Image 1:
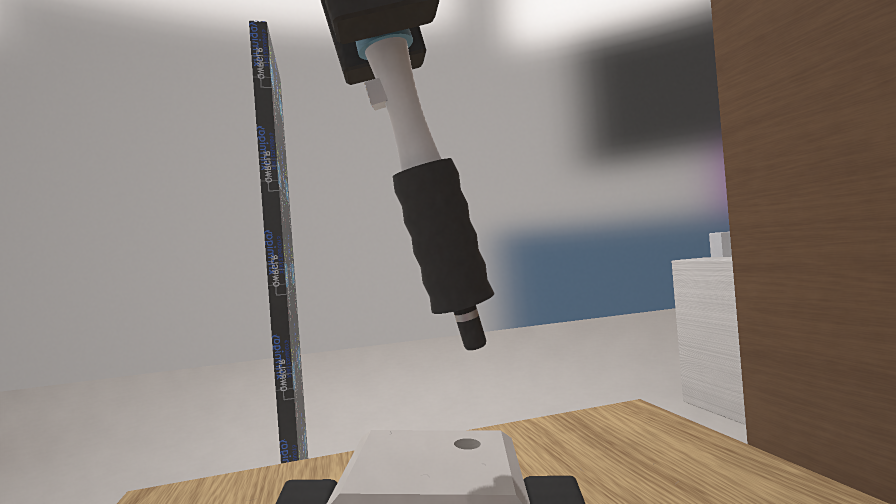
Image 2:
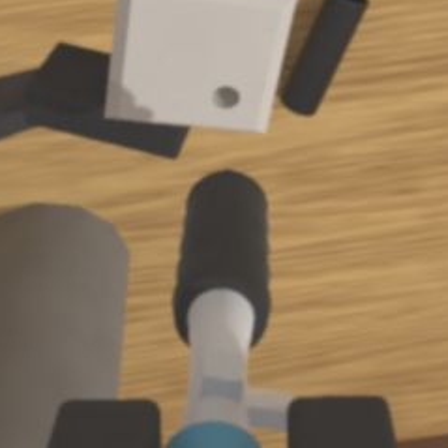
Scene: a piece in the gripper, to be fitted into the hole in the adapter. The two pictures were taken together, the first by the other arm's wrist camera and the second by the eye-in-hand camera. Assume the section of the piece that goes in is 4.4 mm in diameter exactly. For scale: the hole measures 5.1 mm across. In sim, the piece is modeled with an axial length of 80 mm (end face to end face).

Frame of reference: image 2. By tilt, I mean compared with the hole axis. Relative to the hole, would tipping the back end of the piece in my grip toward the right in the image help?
Yes

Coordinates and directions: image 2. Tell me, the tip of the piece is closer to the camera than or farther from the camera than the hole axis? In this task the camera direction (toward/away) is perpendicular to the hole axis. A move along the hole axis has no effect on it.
Farther

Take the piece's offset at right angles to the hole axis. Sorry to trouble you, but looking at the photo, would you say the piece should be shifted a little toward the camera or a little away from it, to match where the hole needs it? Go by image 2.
toward

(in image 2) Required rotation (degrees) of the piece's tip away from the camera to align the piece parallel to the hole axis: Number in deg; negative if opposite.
-17

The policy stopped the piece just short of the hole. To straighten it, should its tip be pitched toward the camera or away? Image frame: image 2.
Its tip should be pitched toward the camera.
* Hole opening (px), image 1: (467, 443)
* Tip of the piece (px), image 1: (476, 346)
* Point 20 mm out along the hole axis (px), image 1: (466, 337)
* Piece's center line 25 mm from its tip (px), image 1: (437, 219)
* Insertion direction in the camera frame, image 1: [0.00, 1.00, 0.00]
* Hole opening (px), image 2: (225, 97)
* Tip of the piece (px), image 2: (228, 179)
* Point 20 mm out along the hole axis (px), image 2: (227, 179)
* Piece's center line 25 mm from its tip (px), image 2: (223, 270)
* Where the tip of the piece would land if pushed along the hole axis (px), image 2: (226, 105)
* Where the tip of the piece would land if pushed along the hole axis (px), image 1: (476, 443)
